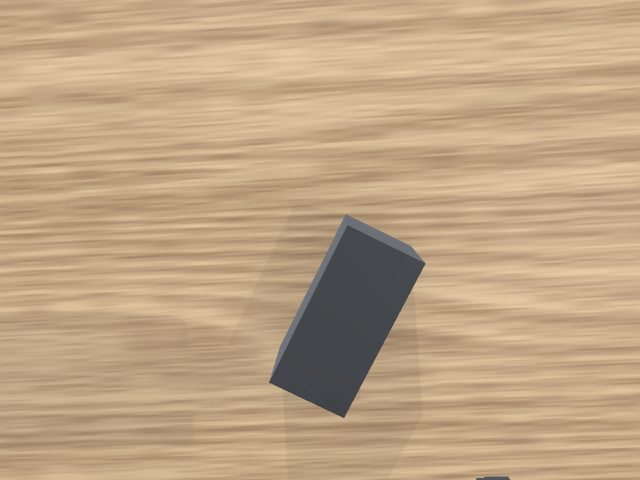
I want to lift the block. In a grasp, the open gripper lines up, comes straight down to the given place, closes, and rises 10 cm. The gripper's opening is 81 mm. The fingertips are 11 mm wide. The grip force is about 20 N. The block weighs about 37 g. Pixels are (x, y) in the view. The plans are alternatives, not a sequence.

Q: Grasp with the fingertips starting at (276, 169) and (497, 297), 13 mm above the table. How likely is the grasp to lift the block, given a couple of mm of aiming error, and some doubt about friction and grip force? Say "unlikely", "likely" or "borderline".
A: borderline

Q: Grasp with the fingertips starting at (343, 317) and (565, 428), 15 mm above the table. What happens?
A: A finger hits the block on the way in.

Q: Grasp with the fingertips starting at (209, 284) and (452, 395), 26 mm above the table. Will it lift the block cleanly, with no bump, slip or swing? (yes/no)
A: yes

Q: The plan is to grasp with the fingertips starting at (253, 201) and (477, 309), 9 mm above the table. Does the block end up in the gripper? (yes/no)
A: yes

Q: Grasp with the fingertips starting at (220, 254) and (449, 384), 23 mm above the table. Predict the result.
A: It's held firmly, and lifts cleanly.

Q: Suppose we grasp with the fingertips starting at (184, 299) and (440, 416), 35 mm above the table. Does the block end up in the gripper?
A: No.

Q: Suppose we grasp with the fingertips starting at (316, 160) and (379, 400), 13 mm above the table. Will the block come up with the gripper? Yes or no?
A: Yes

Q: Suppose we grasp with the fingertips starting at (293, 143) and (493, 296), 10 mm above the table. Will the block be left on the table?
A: Yes

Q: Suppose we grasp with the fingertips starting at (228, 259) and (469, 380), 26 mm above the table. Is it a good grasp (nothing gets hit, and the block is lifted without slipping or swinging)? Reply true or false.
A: true

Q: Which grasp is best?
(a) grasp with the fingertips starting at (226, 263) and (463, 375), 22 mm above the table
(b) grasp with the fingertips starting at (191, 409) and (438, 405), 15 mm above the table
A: (a)
